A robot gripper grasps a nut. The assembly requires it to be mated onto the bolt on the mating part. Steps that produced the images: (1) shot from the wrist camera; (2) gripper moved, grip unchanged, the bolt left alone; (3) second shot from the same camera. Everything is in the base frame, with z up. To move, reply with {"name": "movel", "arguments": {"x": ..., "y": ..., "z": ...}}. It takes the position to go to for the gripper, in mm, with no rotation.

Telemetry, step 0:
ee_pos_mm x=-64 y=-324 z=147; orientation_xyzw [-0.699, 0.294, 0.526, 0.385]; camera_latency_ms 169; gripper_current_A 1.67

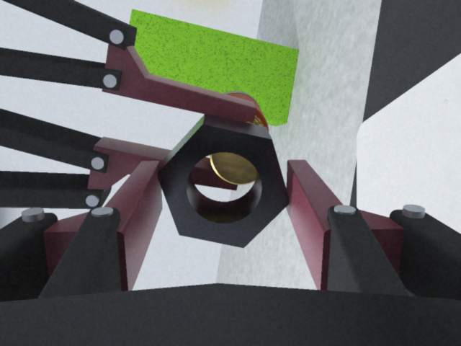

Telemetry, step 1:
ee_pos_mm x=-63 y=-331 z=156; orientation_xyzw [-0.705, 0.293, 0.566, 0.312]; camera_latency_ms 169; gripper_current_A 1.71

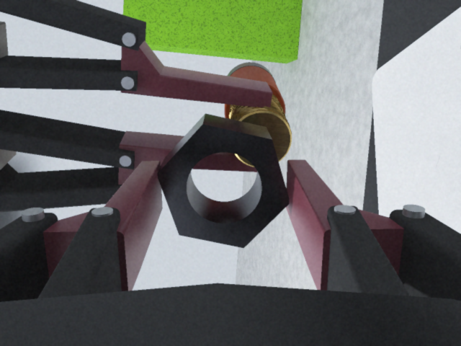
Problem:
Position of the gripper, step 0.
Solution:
x=-64 y=-324 z=147

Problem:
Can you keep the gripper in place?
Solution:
{"name": "movel", "arguments": {"x": -63, "y": -331, "z": 156}}
